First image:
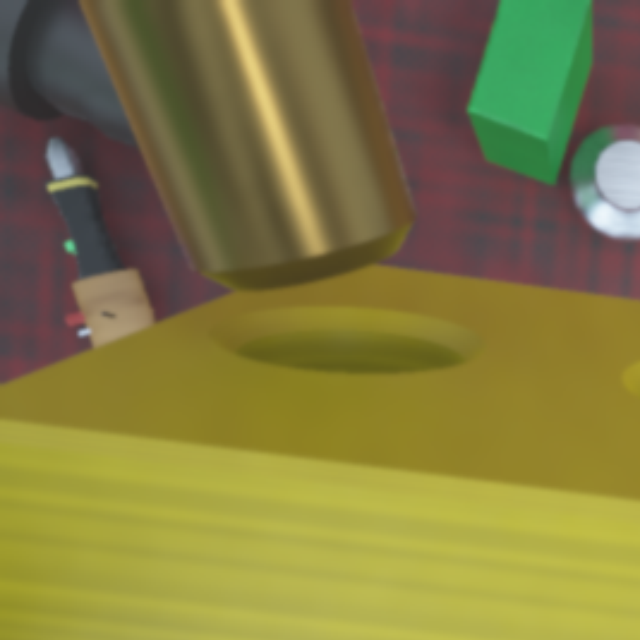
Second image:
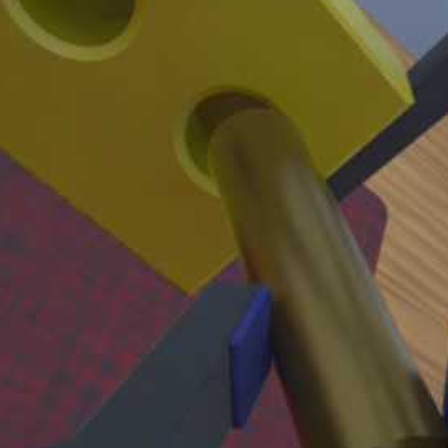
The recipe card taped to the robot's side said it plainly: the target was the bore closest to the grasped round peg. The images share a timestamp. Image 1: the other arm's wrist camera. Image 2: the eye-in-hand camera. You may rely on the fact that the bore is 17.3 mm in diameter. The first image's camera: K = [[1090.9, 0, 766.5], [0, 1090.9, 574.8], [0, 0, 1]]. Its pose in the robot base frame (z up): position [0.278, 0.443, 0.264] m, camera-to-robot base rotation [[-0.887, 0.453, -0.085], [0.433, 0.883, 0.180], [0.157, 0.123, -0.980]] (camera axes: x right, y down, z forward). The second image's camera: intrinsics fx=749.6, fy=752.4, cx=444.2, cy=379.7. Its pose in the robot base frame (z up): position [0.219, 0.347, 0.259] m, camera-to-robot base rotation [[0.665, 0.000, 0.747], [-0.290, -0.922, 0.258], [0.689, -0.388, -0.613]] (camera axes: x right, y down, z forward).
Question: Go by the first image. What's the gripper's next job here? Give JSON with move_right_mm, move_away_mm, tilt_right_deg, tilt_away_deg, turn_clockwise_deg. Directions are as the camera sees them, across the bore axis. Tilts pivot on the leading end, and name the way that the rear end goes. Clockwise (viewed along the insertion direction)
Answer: {"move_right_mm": 2.5, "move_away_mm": 3.6, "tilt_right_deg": 17, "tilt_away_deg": -1, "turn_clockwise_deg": 0}
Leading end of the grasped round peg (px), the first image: [315, 266]
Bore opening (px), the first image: [353, 337]
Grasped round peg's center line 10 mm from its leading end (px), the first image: [264, 122]
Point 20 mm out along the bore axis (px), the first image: [344, 62]
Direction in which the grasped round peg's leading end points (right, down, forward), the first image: [0.16, 0.86, 0.49]
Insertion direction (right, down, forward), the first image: [-0.13, 0.90, 0.42]
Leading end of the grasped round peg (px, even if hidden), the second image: [255, 148]
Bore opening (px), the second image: [235, 146]
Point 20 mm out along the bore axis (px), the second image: [225, 197]
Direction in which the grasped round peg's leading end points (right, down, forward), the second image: [-0.37, -0.71, 0.60]
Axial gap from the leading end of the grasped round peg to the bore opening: 6.1 mm
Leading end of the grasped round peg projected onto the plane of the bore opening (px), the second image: [257, 134]
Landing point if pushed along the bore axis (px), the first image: [319, 347]
